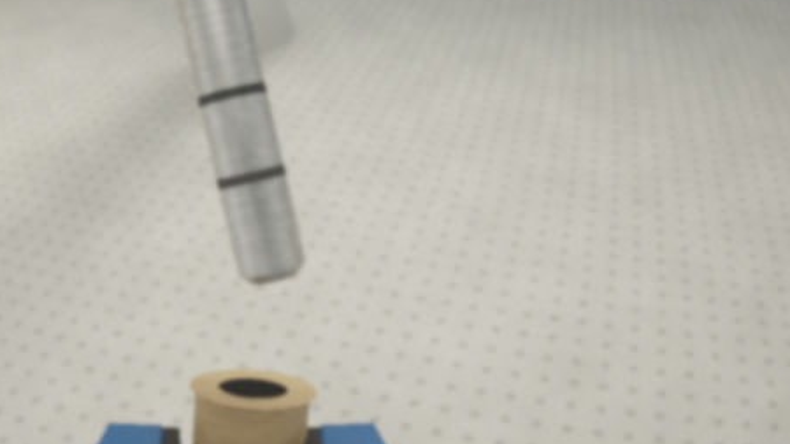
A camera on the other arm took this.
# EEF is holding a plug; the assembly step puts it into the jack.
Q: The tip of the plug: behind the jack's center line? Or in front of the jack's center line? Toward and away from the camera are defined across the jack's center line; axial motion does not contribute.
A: In front
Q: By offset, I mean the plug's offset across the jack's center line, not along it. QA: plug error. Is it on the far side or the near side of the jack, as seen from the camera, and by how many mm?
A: Near side, 2.5 mm
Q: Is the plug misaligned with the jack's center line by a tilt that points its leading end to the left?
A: No
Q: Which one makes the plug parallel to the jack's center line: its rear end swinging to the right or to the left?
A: Right
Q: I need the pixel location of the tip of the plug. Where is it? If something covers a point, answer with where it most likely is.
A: (274, 278)
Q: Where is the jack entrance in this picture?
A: (253, 388)
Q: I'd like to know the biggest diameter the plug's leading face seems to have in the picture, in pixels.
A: 49 px
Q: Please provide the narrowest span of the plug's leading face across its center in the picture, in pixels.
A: 7 px
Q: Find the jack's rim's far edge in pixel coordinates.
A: (254, 378)
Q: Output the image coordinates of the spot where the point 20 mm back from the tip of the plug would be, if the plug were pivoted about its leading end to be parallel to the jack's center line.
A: (290, 57)
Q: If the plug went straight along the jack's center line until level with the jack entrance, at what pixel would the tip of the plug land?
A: (265, 397)
